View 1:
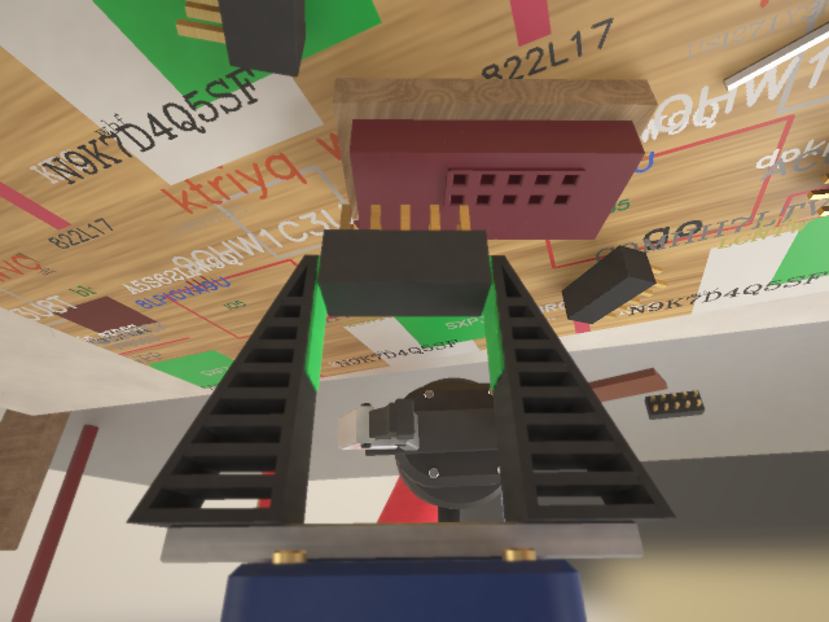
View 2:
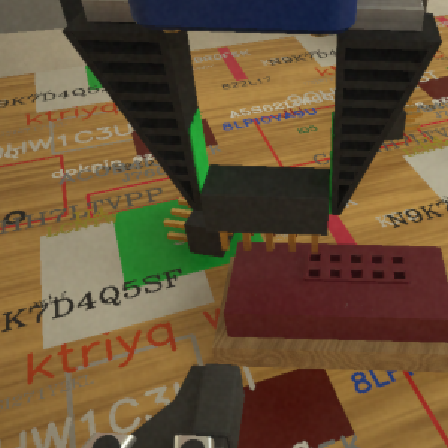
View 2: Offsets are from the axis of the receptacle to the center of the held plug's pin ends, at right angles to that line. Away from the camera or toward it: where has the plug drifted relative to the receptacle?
Away from it
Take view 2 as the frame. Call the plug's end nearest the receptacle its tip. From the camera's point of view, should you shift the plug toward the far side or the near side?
The near side
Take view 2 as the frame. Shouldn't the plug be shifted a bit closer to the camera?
Yes
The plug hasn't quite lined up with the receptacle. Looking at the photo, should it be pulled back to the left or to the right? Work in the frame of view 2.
It should be pulled back to the right.
